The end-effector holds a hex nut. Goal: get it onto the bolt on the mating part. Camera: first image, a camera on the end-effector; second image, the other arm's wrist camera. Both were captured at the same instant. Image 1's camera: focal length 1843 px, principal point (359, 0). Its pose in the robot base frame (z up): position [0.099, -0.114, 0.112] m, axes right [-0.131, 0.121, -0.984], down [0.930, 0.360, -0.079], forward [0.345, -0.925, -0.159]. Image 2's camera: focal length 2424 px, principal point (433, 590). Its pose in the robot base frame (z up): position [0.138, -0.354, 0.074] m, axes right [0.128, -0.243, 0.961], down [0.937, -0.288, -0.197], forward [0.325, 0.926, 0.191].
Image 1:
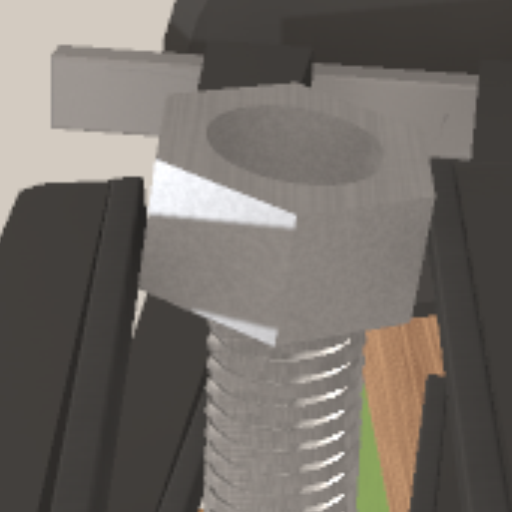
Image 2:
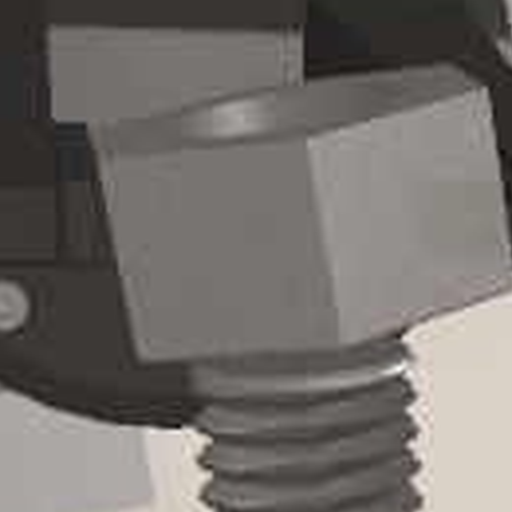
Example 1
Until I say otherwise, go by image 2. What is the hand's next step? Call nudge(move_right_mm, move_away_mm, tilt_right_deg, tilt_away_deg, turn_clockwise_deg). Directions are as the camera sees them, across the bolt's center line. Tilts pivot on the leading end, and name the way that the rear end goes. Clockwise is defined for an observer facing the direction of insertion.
nudge(-1.0, -0.8, 6, 1, 0)
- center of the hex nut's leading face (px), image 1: (275, 270)
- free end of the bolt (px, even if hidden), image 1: (288, 292)
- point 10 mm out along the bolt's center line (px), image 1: (293, 169)
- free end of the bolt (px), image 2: (301, 352)
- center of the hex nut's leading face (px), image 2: (317, 305)
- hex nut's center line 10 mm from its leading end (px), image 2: (283, 113)
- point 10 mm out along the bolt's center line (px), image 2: (289, 158)
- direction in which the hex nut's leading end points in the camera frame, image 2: [0.16, 0.93, 0.33]
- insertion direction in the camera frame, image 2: [0.05, 0.95, 0.31]
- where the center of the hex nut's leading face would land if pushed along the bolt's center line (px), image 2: (320, 348)
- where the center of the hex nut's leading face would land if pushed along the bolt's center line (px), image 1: (274, 296)
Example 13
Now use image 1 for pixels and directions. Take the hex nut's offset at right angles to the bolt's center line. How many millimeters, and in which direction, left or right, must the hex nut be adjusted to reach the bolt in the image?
1.0 mm, right
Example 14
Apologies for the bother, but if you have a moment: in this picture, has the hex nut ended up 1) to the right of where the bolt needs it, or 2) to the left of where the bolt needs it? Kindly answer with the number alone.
2
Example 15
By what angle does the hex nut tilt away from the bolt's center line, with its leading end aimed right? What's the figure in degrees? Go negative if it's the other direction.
-7
